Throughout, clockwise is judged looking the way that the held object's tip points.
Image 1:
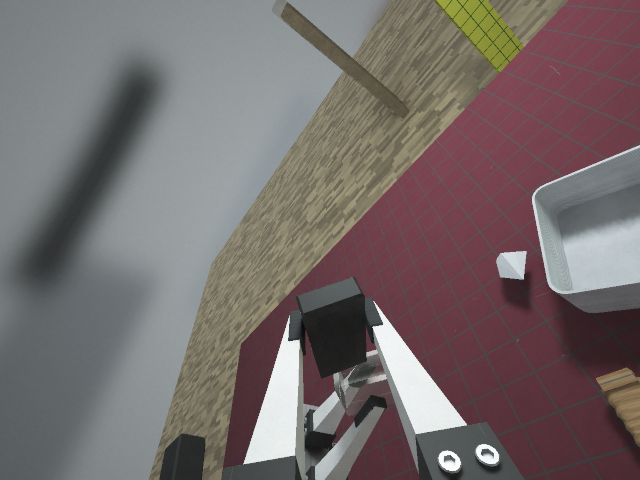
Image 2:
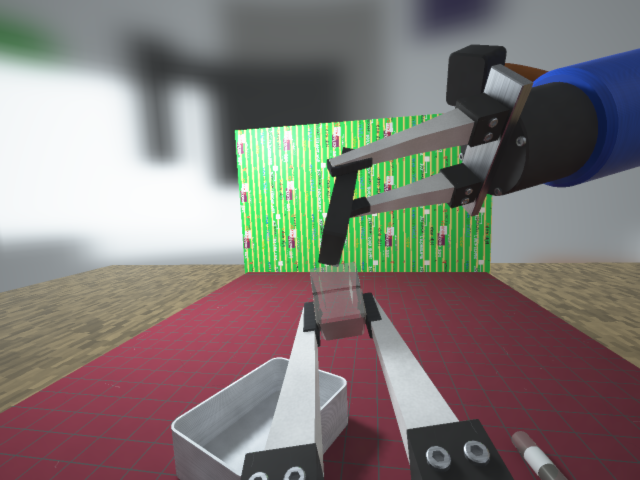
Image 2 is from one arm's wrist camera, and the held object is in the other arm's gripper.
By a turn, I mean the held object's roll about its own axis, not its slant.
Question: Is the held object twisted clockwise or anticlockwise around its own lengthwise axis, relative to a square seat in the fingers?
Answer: Anticlockwise
